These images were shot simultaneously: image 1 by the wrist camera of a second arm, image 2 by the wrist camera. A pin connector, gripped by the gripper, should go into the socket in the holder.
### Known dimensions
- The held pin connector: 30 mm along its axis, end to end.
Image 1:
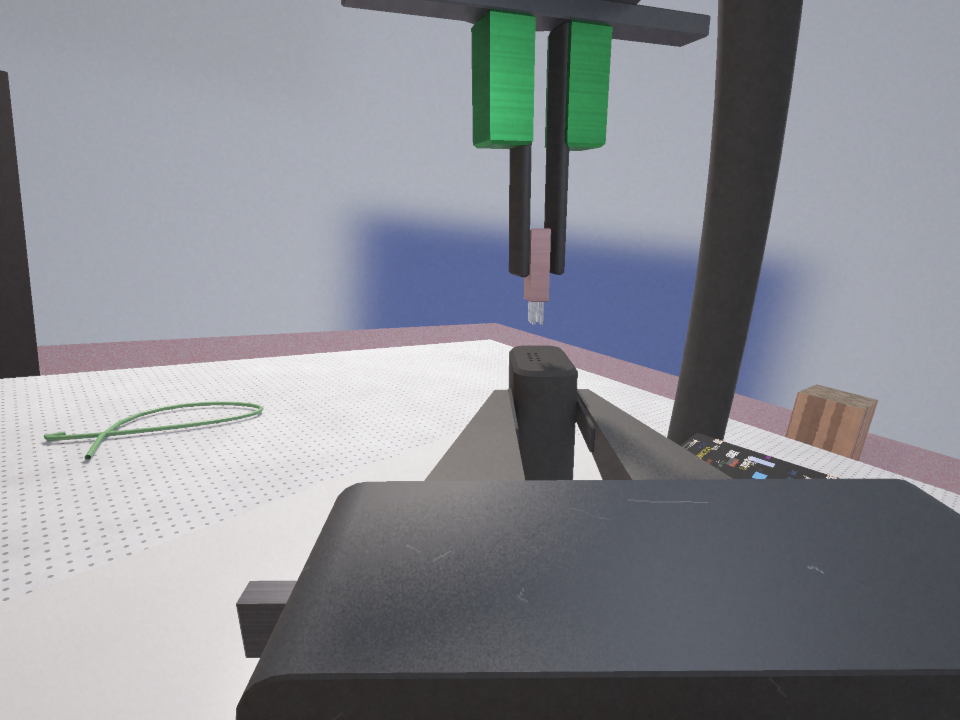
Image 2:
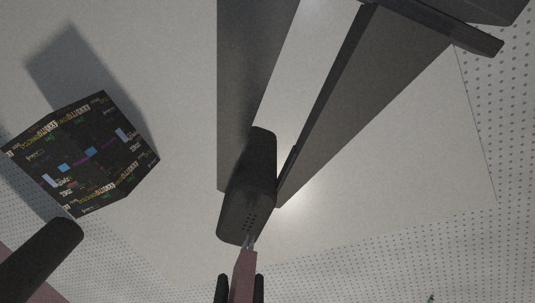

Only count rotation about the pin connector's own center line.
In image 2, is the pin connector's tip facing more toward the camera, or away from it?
away
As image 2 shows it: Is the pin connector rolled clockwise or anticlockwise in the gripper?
clockwise
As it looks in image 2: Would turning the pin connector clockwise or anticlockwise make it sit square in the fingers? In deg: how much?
18° anticlockwise
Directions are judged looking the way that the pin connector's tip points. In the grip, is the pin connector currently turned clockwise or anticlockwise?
clockwise
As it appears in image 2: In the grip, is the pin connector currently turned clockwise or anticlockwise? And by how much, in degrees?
18° clockwise
